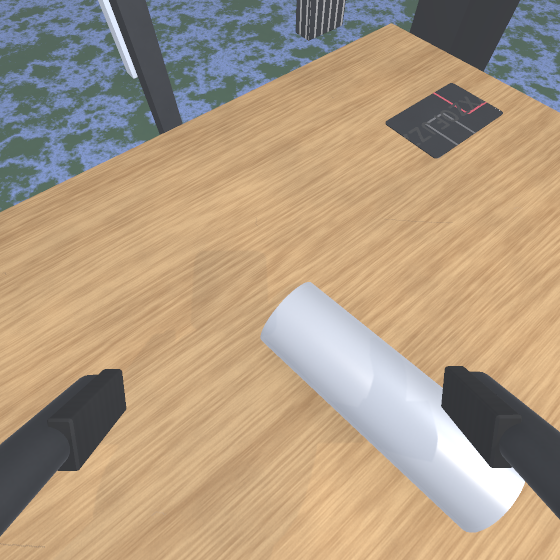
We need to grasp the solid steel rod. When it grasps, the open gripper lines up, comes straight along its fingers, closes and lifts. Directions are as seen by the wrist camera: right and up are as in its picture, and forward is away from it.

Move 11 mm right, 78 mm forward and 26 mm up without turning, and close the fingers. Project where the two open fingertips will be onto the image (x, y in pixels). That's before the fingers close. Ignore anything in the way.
(216, 289) and (389, 287)

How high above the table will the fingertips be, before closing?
27 mm

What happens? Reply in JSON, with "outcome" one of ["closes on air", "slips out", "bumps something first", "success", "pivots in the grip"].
{"outcome": "slips out"}
